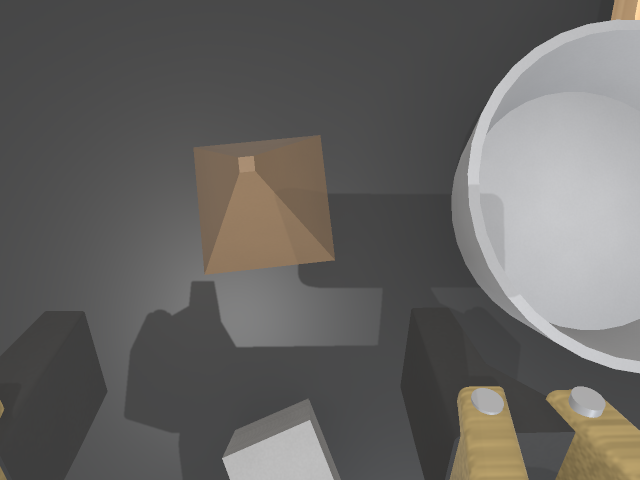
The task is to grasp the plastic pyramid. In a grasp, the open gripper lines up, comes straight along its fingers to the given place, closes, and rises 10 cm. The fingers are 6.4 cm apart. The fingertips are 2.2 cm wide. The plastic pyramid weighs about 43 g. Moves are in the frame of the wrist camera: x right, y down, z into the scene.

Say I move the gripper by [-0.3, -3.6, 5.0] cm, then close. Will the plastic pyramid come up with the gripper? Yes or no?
Yes

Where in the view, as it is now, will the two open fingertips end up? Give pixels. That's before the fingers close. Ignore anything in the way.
[163, 198] and [365, 199]

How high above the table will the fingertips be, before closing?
2.8 cm

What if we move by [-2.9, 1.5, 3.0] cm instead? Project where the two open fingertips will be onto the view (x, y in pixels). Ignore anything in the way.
[45, 381] and [281, 377]

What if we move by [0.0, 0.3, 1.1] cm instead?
[121, 354] and [396, 351]
